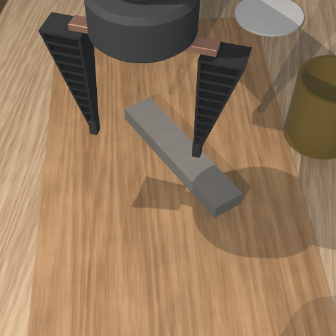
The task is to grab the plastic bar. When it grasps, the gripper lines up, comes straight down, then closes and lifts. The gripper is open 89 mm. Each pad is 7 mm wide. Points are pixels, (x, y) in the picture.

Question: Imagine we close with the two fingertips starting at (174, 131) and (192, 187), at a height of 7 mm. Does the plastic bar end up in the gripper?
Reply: No.
